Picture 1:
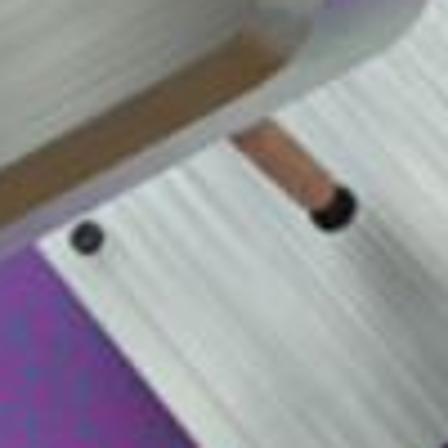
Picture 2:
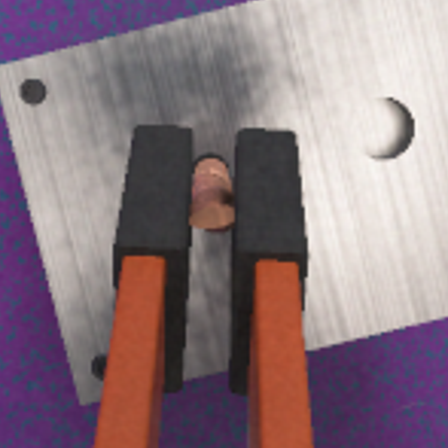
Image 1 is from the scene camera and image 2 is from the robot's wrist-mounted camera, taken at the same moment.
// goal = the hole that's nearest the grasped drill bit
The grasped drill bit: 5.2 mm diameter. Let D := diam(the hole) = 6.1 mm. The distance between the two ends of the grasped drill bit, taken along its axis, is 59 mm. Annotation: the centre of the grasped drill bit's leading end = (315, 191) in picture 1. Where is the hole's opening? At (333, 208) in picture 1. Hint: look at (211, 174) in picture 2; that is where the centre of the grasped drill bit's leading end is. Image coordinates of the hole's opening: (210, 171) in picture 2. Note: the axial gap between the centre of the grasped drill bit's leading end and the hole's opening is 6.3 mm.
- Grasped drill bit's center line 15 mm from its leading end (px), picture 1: (270, 149)
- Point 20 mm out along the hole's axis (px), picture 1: (272, 153)
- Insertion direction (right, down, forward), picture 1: [0.52, 0.25, 0.82]
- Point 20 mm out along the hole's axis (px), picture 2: (209, 181)
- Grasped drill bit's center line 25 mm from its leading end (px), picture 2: (211, 188)
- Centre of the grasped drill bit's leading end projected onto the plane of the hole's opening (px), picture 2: (211, 171)
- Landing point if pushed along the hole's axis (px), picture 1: (334, 207)
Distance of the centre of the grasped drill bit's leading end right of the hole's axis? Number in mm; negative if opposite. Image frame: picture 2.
0
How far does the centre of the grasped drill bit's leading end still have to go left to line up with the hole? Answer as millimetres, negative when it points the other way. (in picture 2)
0
